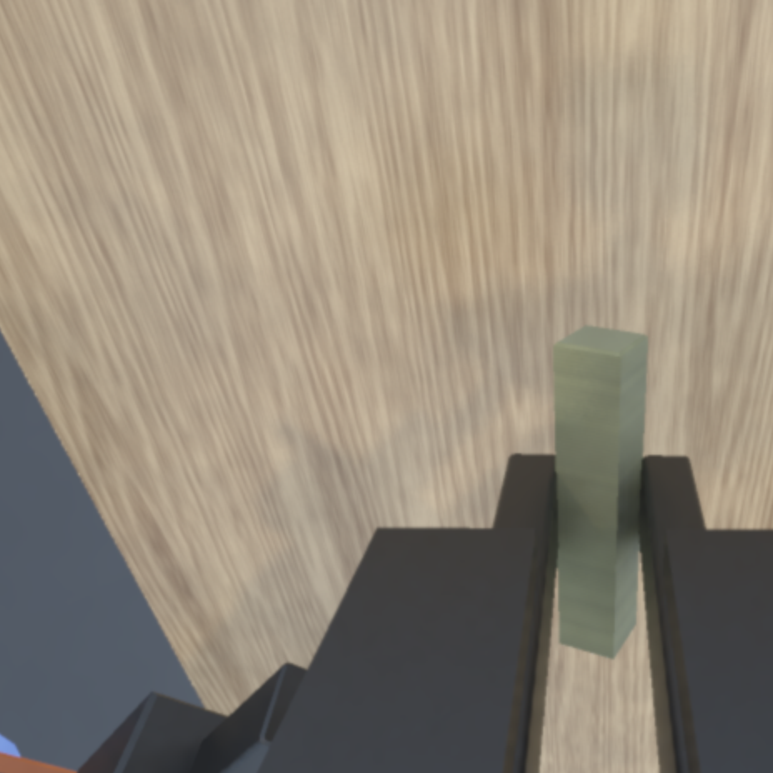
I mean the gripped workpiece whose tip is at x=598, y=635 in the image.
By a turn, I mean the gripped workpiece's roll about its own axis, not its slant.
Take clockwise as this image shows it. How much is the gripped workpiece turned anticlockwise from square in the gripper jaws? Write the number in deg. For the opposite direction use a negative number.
-24
